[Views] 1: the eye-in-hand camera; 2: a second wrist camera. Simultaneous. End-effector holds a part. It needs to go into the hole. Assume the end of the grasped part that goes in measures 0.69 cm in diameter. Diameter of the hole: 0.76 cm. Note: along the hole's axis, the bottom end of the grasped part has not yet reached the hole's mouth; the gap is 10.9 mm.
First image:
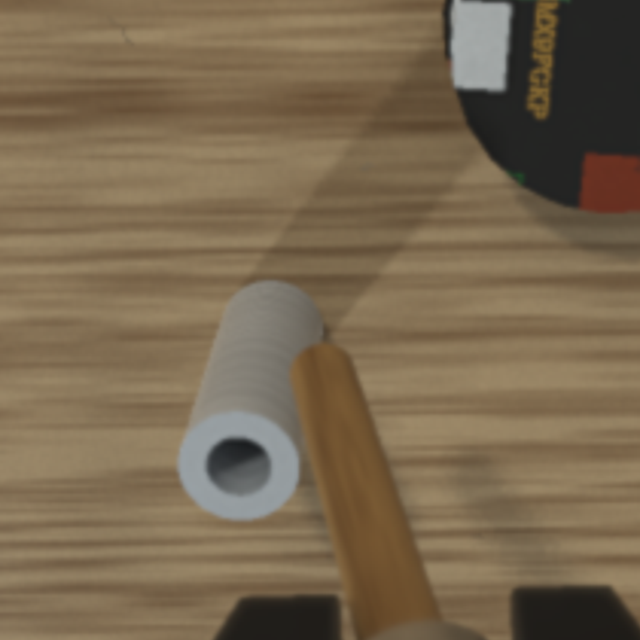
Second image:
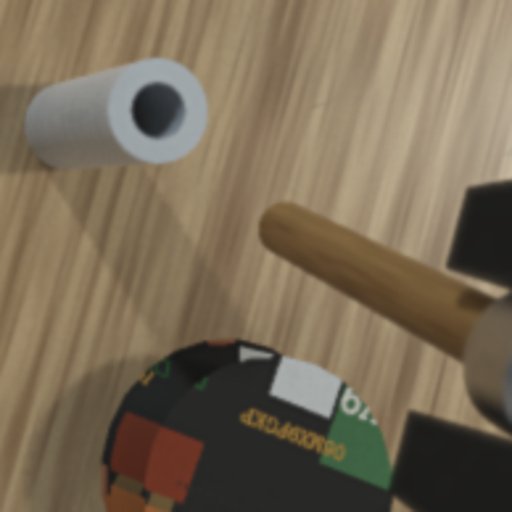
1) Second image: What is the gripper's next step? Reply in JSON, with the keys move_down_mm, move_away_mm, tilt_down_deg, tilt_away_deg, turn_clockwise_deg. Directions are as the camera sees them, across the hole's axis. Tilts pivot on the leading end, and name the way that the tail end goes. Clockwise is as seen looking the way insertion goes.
{"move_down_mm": -16.0, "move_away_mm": -11.6, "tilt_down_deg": -10, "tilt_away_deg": 4, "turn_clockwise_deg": 0}
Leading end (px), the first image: (322, 373)
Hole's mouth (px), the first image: (238, 466)
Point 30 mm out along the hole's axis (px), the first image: (204, 609)
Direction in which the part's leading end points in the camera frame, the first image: [-0.18, -0.37, 0.91]
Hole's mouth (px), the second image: (158, 110)
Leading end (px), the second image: (284, 228)
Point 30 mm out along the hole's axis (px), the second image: (254, 94)
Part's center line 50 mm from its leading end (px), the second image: (488, 335)
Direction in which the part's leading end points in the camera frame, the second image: [-0.14, -0.11, 0.98]
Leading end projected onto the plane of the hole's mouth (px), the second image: (248, 226)
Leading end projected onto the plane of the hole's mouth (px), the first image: (328, 332)
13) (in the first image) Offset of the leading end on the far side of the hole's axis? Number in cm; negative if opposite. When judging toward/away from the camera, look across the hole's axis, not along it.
-1.85
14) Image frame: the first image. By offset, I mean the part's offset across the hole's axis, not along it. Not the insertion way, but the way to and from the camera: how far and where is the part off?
18.5 mm too close to the camera
